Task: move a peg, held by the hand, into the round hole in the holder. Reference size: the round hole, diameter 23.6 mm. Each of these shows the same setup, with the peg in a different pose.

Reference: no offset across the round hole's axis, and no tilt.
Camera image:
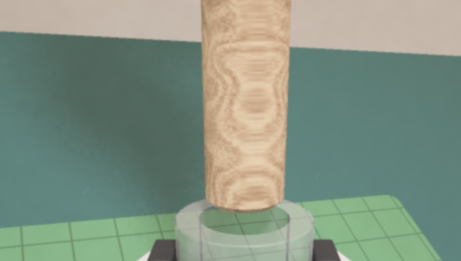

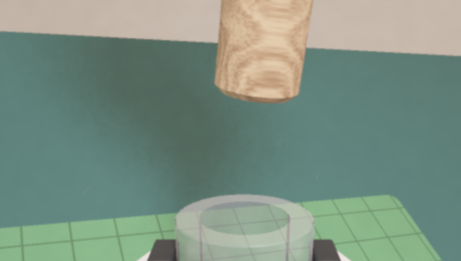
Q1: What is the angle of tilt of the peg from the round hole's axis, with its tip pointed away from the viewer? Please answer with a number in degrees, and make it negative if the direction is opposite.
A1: 4.7

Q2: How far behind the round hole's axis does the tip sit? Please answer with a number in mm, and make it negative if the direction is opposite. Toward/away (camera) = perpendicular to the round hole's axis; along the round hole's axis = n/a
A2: 0.6

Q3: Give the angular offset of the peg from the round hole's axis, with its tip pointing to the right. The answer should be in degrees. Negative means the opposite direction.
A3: -6.1

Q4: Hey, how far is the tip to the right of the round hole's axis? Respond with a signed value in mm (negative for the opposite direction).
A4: 2.5
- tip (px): x=255, y=93
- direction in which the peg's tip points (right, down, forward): [-0.12, 0.88, 0.46]

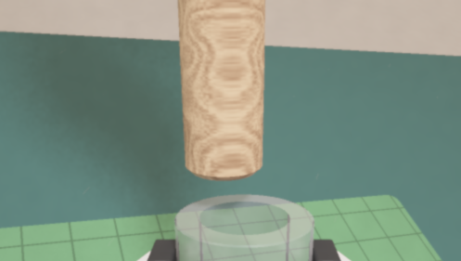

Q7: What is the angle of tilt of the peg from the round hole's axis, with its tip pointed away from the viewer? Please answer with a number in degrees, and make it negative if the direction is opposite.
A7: 2.8

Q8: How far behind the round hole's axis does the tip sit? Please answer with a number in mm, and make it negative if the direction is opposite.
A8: 5.4

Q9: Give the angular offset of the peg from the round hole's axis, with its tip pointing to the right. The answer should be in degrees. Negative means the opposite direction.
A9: 0.1

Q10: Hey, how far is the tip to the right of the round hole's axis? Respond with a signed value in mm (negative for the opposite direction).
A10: -5.3
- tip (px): x=224, y=169
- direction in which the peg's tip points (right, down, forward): [-0.01, 0.90, 0.43]
